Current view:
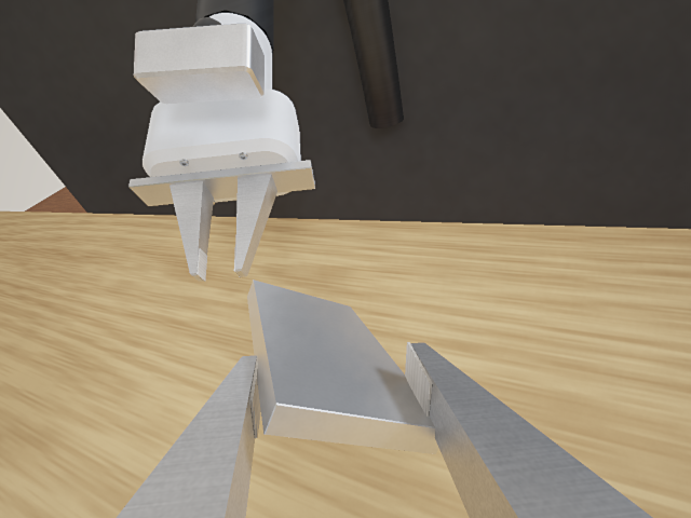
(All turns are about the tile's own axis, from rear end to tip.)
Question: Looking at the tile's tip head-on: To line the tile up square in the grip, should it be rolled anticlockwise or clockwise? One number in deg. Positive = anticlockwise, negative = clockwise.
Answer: -23.6
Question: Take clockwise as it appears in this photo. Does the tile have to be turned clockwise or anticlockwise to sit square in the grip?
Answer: Anticlockwise
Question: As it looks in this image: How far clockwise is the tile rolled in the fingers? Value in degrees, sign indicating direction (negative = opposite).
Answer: 23.6
